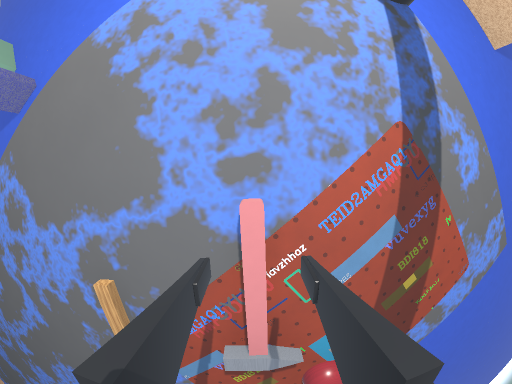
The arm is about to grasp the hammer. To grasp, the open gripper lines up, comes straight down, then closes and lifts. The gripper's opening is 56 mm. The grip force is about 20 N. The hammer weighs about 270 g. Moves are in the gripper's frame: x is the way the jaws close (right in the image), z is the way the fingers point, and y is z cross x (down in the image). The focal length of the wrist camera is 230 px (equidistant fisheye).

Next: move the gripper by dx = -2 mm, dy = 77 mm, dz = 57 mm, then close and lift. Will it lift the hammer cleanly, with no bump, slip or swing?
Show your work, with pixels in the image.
Open fingertips: (225, 312) and (283, 311)
Their height above the table: 7 mm
Way in: clear.
The fingers overlap it by 9 mm from their tips.
Width at the pads: 19 mm
Once gripped, the pads press on it head-on.
Weight: about 270 g
Center of mass: (255, 351), 53 mm horizontally from the middle of where it's gripped
The pads can hold that.
Answer: Yes.

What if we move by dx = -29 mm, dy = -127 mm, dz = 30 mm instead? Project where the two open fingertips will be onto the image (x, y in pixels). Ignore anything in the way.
(175, 82) and (250, 76)

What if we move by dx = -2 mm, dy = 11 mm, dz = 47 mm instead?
(218, 255) and (286, 254)

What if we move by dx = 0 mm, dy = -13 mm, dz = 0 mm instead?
(209, 248) and (301, 246)

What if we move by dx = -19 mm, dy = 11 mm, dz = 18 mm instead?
(190, 269) and (268, 269)
